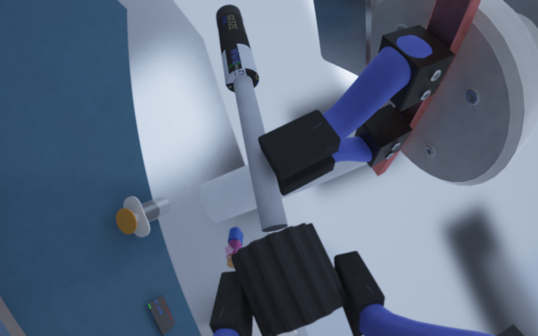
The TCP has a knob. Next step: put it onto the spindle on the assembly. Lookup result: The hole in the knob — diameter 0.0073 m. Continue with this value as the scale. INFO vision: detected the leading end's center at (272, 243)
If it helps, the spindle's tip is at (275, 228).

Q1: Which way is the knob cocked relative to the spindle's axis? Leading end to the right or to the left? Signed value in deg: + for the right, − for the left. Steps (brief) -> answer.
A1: Leading end at (272, 243)
20 mm back along its center line: (305, 317)
If it were straight, that would be at (290, 321)
The difference has a component of 15.3 px to the right
At about 4.3 px/mm, that's 15.3 / 4.3 = 3.6 mm
Its back end leans asin(3.6 / 20) = 10° that way, so its leading end points to the left
Answer: -10
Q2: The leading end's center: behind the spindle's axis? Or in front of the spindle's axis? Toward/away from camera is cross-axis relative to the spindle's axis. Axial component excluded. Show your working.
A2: Leading end at (272, 243), spindle at (275, 228)
Gap along the axis ≈ 4.2 mm
Pushed straight on, it lands at (269, 227)
Its miss has a component of 2.4 px toward the viewer
Scale that way ≈ 0.85 px/mm
Offset = 2.4 / 0.85 = 2.8 mm
Answer: In front
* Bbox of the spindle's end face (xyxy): [262, 224, 288, 232]
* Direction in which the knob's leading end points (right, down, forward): [-0.38, -0.81, 0.46]
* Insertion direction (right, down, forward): [-0.21, -0.87, 0.44]
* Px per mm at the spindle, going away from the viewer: 0.8
